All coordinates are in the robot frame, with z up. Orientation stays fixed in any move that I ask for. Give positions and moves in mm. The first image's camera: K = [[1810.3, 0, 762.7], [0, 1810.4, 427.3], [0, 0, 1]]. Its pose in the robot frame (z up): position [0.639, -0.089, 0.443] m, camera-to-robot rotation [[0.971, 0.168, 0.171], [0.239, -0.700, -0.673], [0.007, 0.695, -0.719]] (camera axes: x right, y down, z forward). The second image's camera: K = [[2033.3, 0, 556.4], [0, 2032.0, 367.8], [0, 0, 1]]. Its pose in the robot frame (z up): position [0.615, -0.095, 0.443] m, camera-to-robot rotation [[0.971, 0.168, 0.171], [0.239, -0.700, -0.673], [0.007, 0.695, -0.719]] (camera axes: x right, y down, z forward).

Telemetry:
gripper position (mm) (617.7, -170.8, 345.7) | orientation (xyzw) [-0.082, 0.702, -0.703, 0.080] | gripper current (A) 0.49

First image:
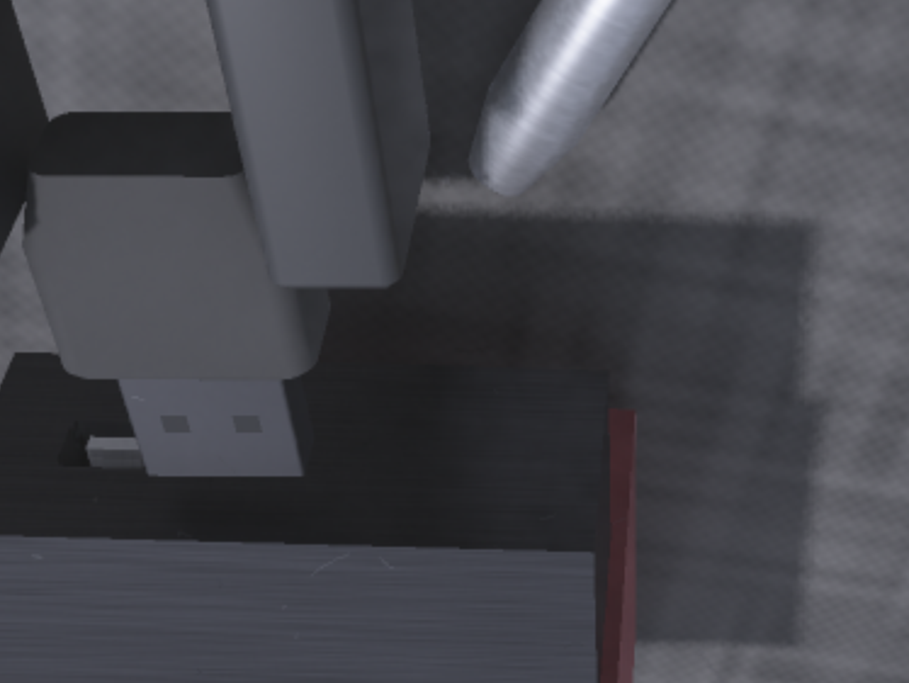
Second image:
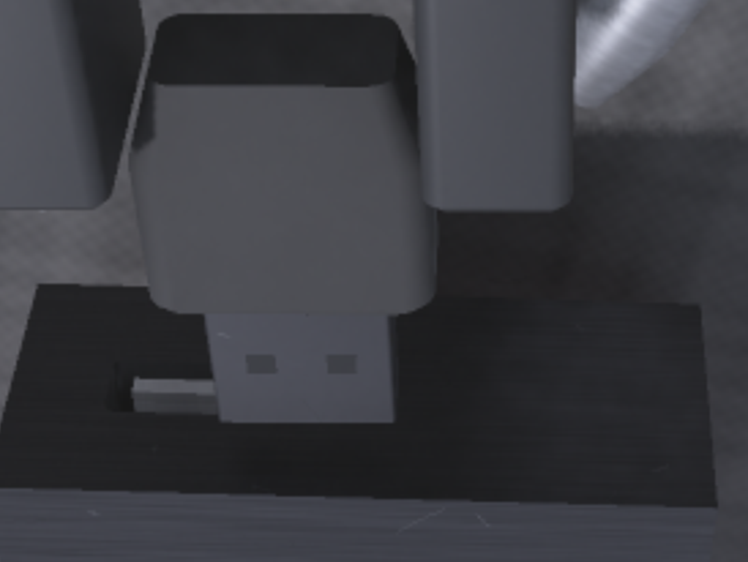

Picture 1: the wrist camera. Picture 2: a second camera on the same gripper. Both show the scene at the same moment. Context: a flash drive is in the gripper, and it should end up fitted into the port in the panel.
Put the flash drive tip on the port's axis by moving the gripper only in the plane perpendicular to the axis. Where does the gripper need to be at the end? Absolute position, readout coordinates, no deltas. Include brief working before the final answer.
Now at (617.7, -170.8, 345.7)
Move by (-8.2, -1.6, -4.4)
x: 617.7 - 8.2 = 609.5
y: -170.8 - 1.6 = -172.4
z: 345.7 - 4.4 = 341.3
Answer: (609.5, -172.4, 341.3)

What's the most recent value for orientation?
[-0.082, 0.702, -0.703, 0.080]
